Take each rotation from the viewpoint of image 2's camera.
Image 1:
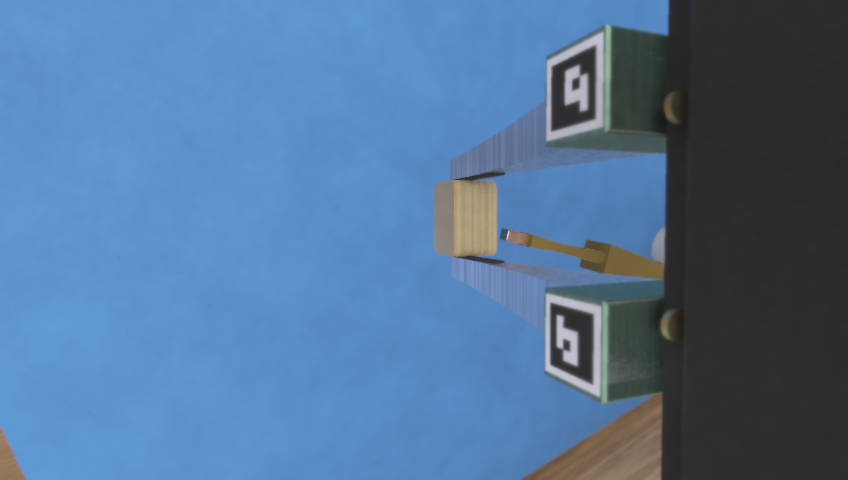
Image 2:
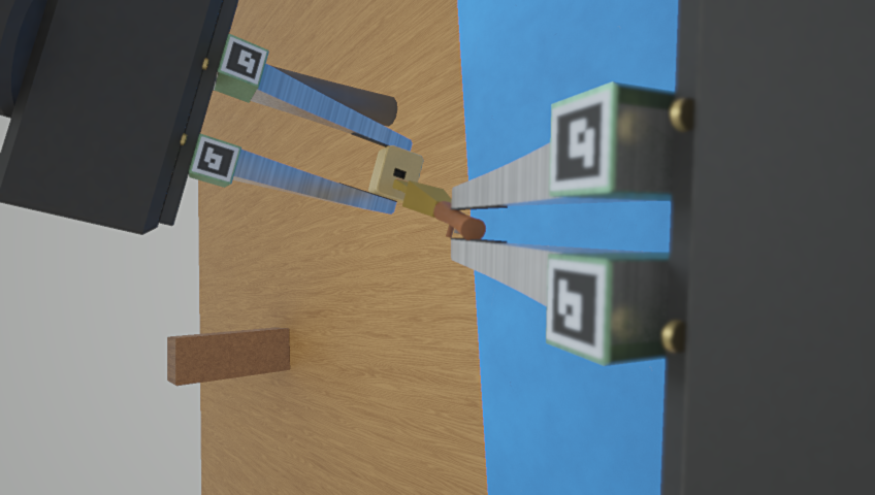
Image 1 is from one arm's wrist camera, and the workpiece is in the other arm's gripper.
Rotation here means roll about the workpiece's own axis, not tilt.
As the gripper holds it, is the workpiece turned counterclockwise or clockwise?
clockwise

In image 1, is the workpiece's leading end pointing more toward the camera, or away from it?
toward

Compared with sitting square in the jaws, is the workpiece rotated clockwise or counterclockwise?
clockwise
